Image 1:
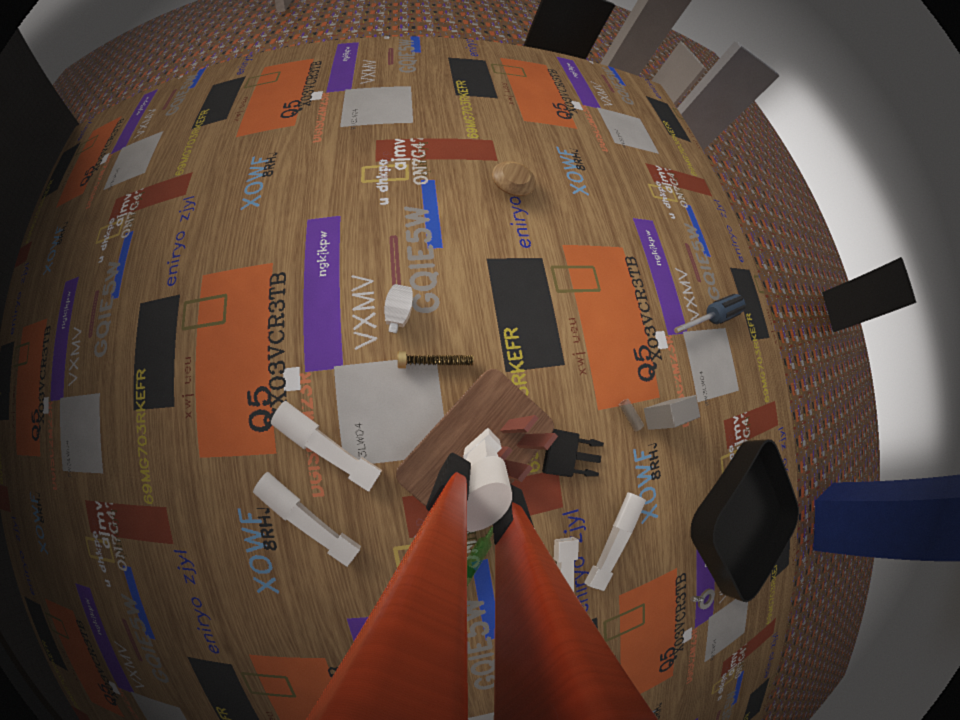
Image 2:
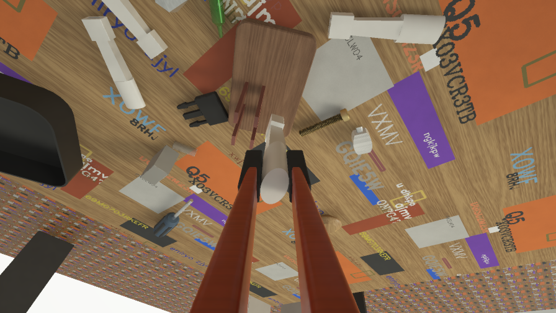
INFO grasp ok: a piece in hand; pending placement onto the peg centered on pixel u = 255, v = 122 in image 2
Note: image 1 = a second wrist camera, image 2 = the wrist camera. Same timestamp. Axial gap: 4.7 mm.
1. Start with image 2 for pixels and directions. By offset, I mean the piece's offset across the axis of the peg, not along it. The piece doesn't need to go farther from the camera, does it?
Yes, it does.

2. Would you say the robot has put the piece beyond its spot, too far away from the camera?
No

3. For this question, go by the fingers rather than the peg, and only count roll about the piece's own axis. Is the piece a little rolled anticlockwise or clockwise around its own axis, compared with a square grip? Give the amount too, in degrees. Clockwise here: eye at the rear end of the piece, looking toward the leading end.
17° clockwise

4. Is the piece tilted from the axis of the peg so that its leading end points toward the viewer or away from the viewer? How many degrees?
17° away

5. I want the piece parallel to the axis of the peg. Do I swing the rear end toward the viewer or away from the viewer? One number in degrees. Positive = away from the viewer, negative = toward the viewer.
17

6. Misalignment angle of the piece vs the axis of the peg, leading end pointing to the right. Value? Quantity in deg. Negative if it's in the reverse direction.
-1

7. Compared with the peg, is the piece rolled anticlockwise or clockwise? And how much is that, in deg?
5° clockwise

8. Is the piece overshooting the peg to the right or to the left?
right

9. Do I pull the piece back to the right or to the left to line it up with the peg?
left

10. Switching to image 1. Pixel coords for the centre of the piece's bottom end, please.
(482, 444)

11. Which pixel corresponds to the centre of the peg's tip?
(504, 455)

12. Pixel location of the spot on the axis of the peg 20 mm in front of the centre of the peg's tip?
(516, 457)

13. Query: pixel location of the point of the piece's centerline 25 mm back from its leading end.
(482, 457)

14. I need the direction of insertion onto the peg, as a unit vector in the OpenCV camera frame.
[-0.21, 0.21, 0.96]

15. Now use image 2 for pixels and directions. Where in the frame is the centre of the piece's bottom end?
(274, 125)

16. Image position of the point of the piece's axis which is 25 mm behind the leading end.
(274, 138)

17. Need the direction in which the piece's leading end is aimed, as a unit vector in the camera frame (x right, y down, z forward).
[0.00, -0.45, 0.89]

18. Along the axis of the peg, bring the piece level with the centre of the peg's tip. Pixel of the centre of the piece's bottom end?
(274, 121)

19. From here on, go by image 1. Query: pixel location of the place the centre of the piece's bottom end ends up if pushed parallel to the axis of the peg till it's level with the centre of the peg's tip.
(480, 444)

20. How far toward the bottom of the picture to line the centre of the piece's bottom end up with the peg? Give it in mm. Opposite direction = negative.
6.3

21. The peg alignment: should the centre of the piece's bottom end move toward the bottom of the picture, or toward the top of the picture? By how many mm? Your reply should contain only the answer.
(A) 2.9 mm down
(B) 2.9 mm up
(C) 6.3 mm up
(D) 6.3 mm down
D
